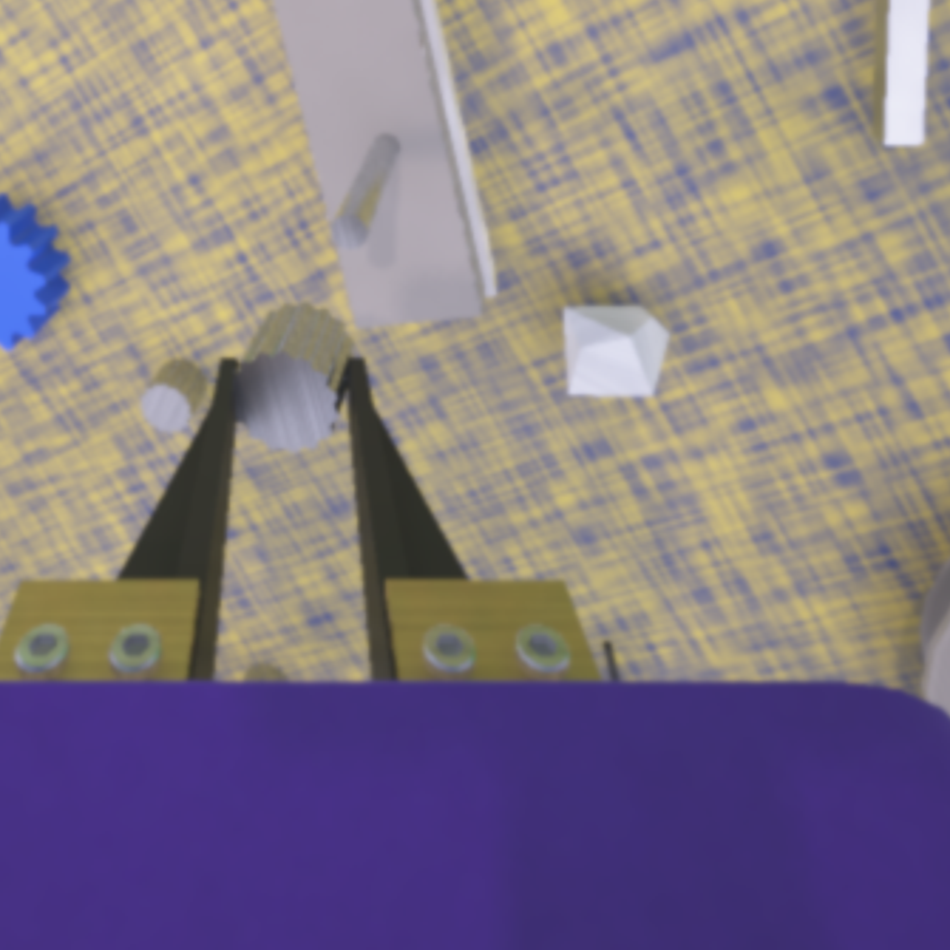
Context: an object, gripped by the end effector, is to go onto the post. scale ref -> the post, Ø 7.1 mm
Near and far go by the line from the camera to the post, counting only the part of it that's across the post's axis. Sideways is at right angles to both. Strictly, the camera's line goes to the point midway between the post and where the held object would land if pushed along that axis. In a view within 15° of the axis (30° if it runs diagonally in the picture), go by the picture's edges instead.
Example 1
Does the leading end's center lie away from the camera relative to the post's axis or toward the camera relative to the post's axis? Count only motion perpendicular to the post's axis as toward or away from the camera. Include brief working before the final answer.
Leading end at (305, 348), post at (348, 232)
Gap along the axis ≈ 26.2 mm
Pushed straight on, it lands at (337, 272)
Its miss has a component of 41.8 px away from the camera
Scale that way ≈ 4.75 px/mm
Offset = 41.8 / 4.75 = 8.8 mm
Answer: away
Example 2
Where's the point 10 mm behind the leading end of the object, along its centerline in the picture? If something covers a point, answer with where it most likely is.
(290, 385)
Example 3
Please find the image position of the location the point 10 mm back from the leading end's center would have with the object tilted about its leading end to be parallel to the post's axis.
(289, 384)
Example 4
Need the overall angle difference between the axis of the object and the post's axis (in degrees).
0
